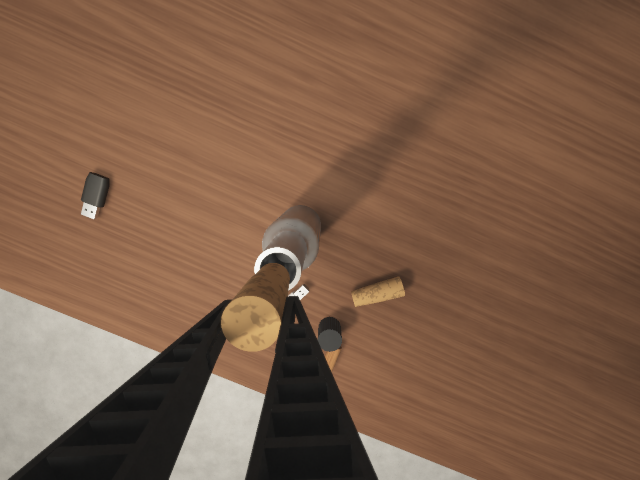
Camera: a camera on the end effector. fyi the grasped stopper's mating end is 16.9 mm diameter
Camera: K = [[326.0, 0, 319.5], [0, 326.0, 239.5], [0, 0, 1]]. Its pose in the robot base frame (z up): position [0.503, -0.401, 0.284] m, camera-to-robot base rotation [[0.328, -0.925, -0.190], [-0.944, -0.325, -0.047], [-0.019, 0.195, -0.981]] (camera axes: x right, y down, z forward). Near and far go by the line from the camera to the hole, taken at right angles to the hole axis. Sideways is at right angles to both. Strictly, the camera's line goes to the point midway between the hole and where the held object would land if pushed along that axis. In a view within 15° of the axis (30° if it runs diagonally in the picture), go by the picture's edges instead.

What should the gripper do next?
It's lined up and straight, so guide it straight in.
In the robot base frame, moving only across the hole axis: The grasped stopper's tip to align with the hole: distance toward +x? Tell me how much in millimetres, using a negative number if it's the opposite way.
0
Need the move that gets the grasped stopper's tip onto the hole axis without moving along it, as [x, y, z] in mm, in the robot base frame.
[-0.1, 0.0, 0.0]
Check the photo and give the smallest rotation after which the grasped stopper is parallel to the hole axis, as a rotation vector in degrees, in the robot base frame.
[0, 0, 0]
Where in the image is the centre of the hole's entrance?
(277, 270)
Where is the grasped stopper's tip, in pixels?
(273, 278)
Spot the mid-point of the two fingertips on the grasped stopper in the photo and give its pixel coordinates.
(262, 304)
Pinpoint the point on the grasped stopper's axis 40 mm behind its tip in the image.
(254, 318)
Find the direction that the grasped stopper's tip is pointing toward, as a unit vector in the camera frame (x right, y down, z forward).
[0.01, -0.19, 0.98]
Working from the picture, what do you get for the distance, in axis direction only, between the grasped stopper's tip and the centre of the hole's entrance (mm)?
13 mm
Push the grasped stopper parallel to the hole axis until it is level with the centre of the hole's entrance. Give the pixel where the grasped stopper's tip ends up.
(277, 270)
